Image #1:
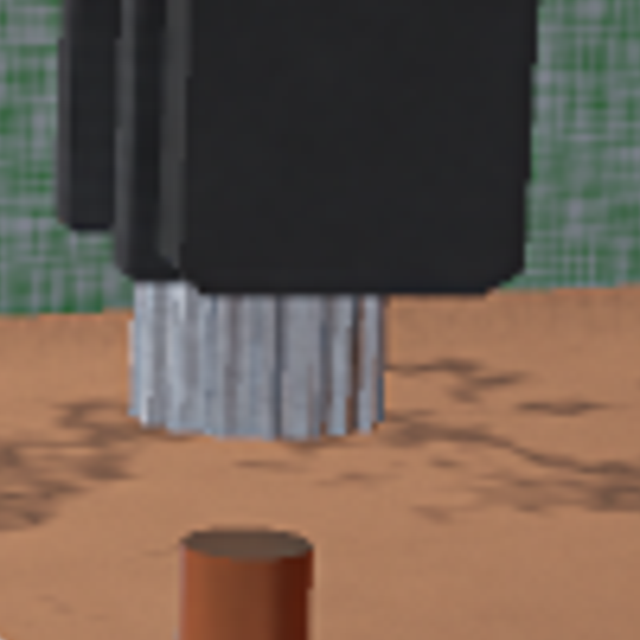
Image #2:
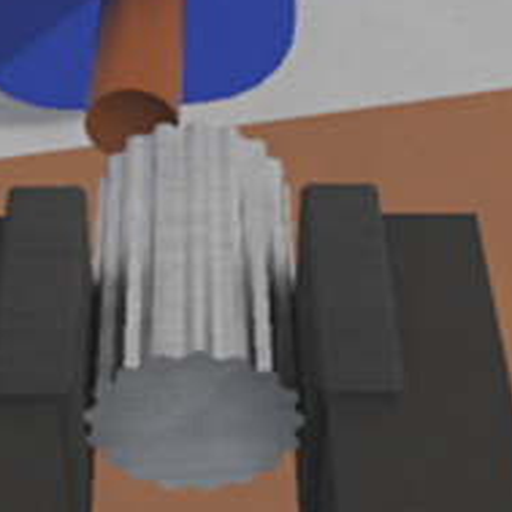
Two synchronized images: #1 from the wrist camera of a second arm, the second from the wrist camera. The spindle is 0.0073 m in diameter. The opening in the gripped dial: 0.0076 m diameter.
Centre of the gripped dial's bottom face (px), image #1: [255, 416]
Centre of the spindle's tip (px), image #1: [246, 543]
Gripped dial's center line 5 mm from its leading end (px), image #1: [259, 327]
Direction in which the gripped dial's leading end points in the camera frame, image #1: [-0.02, 0.98, 0.20]
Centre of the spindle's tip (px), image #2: [131, 125]
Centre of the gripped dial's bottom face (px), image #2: [193, 192]
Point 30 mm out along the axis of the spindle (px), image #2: [102, 436]
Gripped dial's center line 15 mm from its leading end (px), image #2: [193, 345]
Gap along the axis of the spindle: 6.0 mm
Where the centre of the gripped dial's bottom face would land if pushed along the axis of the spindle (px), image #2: [195, 139]
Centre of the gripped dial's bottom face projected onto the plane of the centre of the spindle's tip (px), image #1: [252, 521]

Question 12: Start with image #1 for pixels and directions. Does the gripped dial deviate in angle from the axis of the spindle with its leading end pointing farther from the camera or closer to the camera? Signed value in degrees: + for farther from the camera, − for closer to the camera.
-2

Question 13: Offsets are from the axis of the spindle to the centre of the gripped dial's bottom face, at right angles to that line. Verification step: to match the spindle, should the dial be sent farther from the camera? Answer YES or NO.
NO

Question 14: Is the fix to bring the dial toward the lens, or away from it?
Toward the lens, 5.0 mm.
